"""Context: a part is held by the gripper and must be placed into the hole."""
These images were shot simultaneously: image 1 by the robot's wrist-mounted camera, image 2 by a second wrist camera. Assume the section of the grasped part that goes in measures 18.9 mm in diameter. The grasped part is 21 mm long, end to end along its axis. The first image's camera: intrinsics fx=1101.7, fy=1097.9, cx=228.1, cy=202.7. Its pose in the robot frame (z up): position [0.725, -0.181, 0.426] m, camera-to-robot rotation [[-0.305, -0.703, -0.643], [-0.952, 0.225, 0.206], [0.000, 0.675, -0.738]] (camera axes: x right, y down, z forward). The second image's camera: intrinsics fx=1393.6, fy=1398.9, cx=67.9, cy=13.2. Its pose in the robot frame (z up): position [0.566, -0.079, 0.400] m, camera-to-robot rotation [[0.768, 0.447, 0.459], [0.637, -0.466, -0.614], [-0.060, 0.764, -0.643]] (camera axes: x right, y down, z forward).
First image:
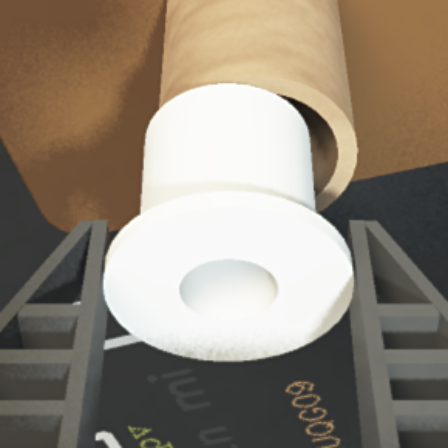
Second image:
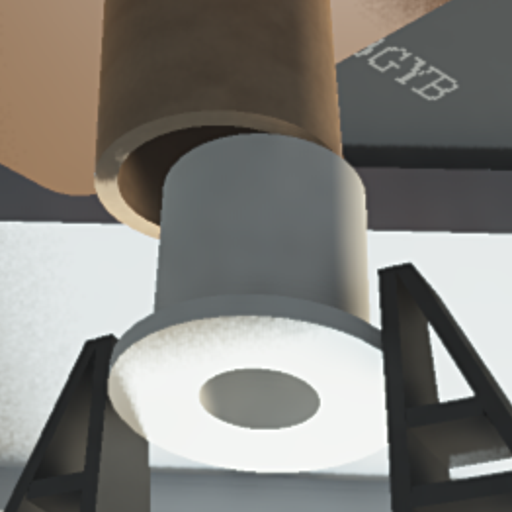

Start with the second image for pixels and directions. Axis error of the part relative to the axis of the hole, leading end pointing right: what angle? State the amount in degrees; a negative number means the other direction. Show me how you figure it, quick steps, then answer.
Leading end at [263, 197]
20 mm back along its center line: [259, 388]
If it were straight, that would be at [270, 397]
The difference has a component of 11.0 px left
At about 11.88 px/mm, that's 11.0 / 11.88 = 0.9 mm
Its tail end leans asin(0.9 / 20) = 3° that way, so its leading end points right
Answer: 3
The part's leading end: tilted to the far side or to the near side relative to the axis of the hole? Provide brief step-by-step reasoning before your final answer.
Leading end at [263, 197]
20 mm back along its center line: [259, 388]
If it were straight, that would be at [270, 397]
The difference has a component of 8.0 px to the near side
At about 5.2 px/mm, that's 8.0 / 5.2 = 1.5 mm
Its tail end leans asin(1.5 / 20) = 4° that way, so its leading end points to the far side
Answer: Far side
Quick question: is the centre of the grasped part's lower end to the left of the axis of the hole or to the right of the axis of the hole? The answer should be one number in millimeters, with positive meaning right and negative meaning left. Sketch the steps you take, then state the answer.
Leading end at [263, 197], hole at [218, 184]
Gap along the axis ≈ 1.0 mm
Pushed straight in, it lands at [262, 188]
Its miss has a component of 44.8 px right
Scale that way ≈ 10.61 px/mm
Offset = 44.8 / 10.61 = 4.2 mm
Answer: 4.2
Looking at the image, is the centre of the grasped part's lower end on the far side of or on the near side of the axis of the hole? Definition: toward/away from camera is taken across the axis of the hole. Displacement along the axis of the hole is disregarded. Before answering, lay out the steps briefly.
The second image: leading end at [263, 197], hole at [218, 184]
The first image: leading end at [227, 145], hole at [256, 157]
Let g be the gap along the axis, d the offset away from the second image's camera, and s the offset to the right in the second image
s ≈ 4.2 mm
In the second image it looks 1.3 mm out along the axis: 0.84 g + 0.55 d - 0.01 s = 1.3
In the first image it looks -1.5 mm out along the axis: 0.64 g - 0.67 d - 0.37 s = -1.5
Solving: g = 1.0 mm, d = 0.9 mm
Answer: Far side
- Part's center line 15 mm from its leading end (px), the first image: [228, 245]
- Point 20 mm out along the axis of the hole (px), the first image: [260, 281]
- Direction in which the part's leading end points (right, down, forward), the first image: [-0.01, -0.74, 0.67]
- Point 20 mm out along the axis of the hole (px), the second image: [220, 381]
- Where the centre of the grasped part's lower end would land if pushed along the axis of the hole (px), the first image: [227, 140]
